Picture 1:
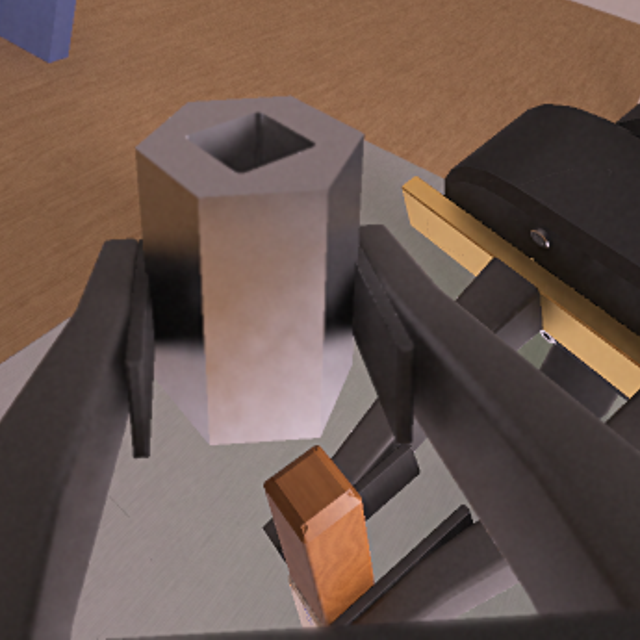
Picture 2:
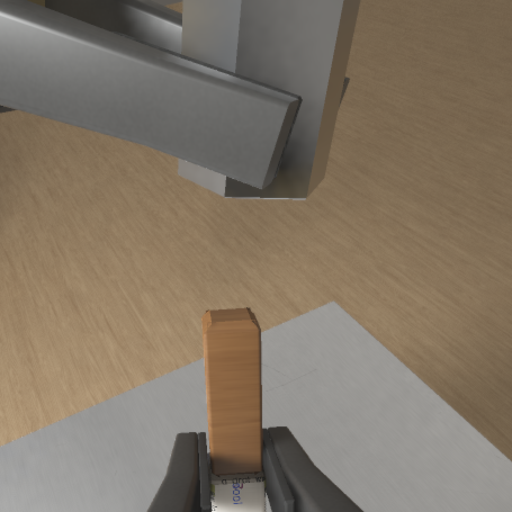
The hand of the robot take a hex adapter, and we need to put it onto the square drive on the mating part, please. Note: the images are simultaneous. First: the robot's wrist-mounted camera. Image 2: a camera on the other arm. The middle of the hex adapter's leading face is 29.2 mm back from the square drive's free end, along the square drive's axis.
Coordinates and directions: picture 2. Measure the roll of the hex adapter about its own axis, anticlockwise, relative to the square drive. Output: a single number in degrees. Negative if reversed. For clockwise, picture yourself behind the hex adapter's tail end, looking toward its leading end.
4
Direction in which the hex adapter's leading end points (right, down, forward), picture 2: [-0.05, 0.82, 0.57]

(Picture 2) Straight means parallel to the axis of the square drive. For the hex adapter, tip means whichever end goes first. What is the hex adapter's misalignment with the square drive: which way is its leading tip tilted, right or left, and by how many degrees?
Left, 7 degrees

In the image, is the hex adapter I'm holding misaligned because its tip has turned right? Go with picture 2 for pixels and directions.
No

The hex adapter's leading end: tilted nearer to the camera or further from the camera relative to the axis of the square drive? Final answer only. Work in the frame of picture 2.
Further

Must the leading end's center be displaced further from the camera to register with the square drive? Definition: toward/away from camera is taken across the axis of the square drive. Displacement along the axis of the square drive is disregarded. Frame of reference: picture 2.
No

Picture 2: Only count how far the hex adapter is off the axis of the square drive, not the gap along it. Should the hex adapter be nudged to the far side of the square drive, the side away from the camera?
No
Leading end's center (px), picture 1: (253, 372)
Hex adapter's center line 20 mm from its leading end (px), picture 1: (251, 267)
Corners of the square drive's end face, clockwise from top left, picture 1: (268, 479), (315, 445), (353, 493), (304, 530)
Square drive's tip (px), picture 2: (229, 314)
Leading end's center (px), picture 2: (252, 177)
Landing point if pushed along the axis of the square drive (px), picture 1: (278, 466)
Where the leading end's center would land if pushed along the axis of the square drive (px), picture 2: (254, 309)
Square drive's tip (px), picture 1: (310, 486)
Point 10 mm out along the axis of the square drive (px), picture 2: (228, 271)
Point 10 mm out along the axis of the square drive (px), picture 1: (303, 456)
